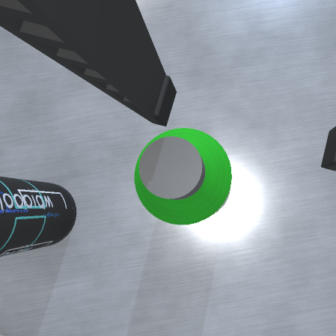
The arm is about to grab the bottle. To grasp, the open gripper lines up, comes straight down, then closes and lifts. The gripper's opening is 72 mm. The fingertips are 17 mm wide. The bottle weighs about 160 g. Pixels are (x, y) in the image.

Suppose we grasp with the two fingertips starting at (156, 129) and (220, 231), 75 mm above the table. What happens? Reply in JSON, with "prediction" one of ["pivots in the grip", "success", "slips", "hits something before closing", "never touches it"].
{"prediction": "success"}
